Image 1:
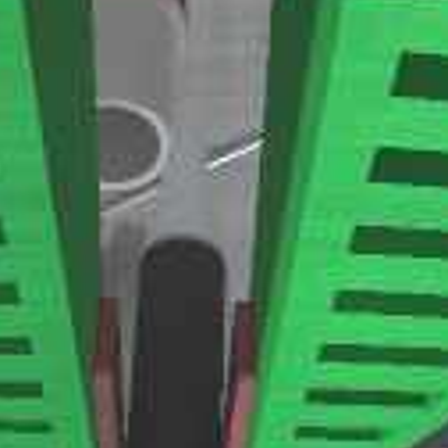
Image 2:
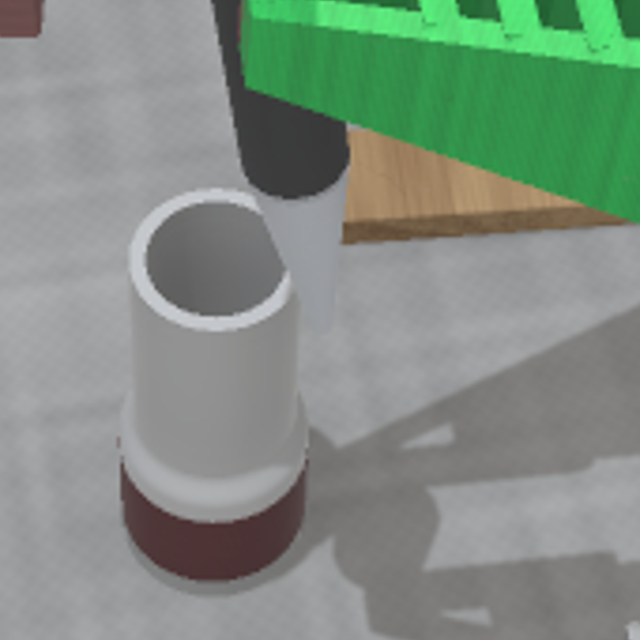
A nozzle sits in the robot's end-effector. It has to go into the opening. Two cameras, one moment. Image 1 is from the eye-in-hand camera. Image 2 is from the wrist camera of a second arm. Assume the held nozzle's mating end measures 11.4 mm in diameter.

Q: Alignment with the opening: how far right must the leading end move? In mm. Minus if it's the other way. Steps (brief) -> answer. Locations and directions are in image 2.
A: Leading end at (322, 326), opening at (216, 258)
Gap along the axis ≈ 2.7 mm
Pushed straight in, it lands at (321, 340)
Its miss has a component of 108.1 px right
Scale that way ≈ 8.68 px/mm
Offset = 108.1 / 8.68 = 12.5 mm
So: -12.5
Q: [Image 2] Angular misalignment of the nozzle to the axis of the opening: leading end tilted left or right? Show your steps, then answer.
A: Leading end at (322, 326)
30 mm back along its center line: (296, 161)
If it were straight, that would be at (332, 160)
The difference has a component of 35.9 px left
At about 9.52 px/mm, that's 35.9 / 9.52 = 3.8 mm
Its tail end leans asin(3.8 / 30) = 7° that way, so its leading end points right
So: right
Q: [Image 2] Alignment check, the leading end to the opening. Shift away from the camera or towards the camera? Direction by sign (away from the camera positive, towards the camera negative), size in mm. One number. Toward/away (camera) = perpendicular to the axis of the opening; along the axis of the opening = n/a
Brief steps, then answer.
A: Image 2: leading end at (322, 326), opening at (216, 258)
Image 1: leading end at (189, 105), opening at (110, 145)
Let g be the gap along the axis, d the offset away from image 2's camera, and s the offset to the right in image 2
s ≈ 12.5 mm
In image 2 it looks -7.6 mm out along the axis: 0.59 g + 0.81 d - 0.03 s = -7.6
In image 1 it looks 11.3 mm across the axis (right is positive): -1.0 d + 0.03 s = 11.3
Solving: g = 2.8 mm, d = -10.9 mm
So: 10.9
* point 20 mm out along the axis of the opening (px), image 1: (101, 229)
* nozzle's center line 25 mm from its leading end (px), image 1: (183, 229)
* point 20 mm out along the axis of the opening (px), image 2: (217, 150)
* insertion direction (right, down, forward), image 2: [-0.03, 0.70, 0.71]
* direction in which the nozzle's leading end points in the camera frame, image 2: [0.09, 0.70, 0.71]
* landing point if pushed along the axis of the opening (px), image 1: (189, 95)
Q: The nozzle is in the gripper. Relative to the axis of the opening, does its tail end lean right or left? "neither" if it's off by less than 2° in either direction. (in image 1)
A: neither
